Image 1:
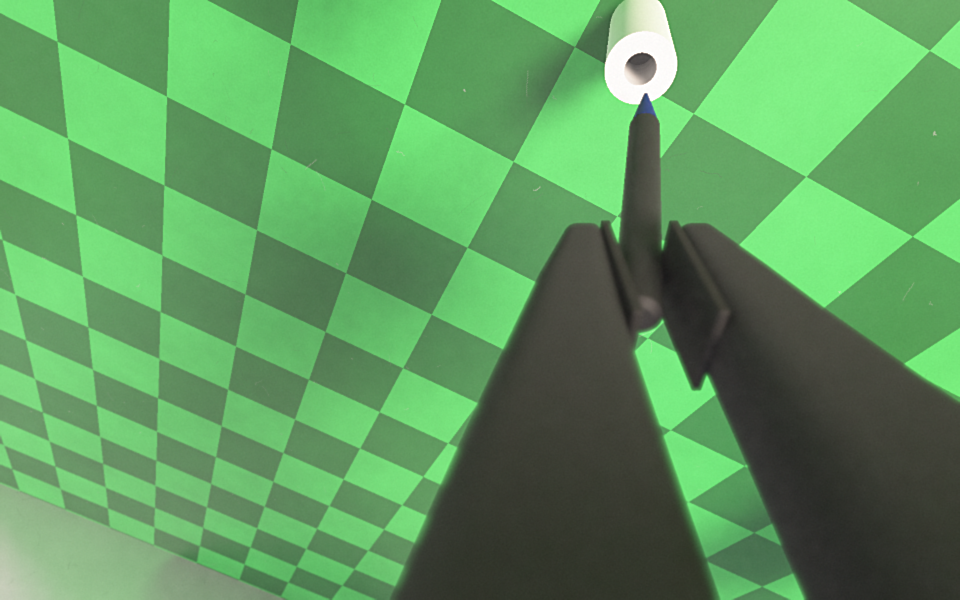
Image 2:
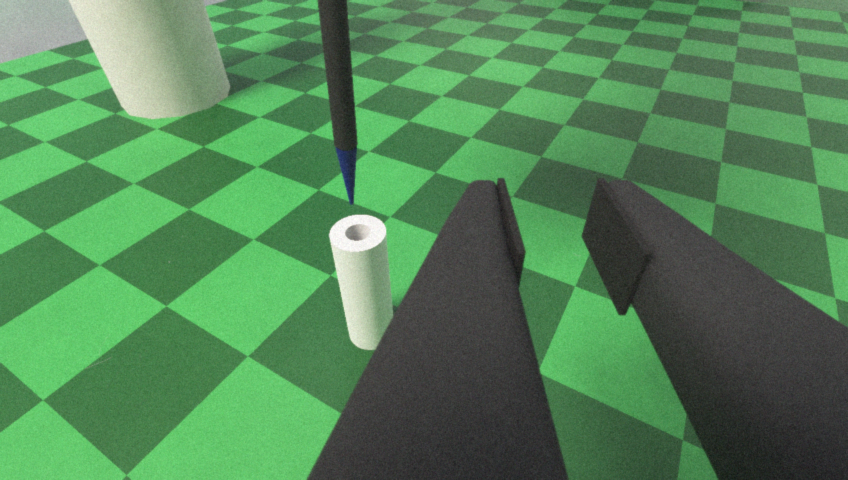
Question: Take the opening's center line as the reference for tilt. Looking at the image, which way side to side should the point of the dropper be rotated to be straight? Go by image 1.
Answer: Left

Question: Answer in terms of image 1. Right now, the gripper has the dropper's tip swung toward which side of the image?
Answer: Right

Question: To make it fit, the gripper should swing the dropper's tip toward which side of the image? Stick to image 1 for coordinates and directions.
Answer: Left

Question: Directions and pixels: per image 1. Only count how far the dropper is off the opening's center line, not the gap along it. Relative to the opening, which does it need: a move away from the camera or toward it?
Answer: toward

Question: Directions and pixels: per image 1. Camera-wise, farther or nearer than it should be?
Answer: Farther

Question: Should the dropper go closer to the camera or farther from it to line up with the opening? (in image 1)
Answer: Closer

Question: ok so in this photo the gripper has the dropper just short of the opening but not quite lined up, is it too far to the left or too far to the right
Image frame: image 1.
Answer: too far to the right

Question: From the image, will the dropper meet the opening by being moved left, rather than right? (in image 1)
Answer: Yes
